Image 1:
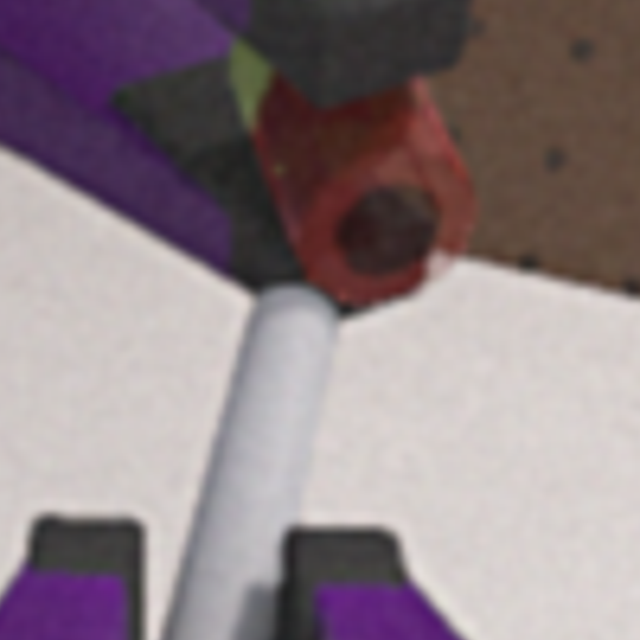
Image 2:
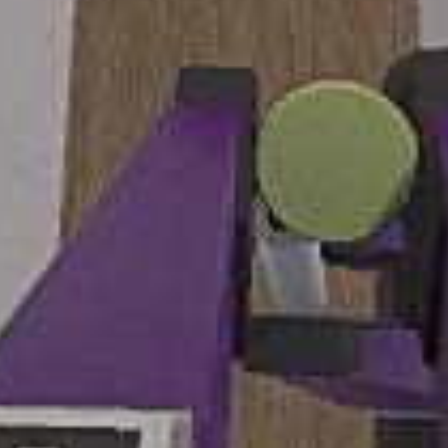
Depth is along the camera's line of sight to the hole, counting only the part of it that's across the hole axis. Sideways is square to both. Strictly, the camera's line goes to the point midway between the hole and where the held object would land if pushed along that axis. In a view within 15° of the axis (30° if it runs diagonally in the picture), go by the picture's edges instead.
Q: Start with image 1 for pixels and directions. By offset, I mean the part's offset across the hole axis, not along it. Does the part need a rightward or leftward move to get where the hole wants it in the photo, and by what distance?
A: Rightward, 10.7 mm
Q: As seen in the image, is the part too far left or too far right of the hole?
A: Too far left
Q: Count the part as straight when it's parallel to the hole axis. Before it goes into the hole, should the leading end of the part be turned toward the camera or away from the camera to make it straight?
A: toward
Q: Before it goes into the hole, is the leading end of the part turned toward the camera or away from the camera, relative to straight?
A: away
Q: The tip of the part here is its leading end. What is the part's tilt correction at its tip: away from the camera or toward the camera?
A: The tip needs 12° toward the camera.
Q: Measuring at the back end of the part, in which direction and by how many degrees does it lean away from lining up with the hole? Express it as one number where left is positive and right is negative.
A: +17°
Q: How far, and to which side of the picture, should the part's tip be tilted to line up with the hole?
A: 17° to the left
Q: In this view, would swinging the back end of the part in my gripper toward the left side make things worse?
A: Yes
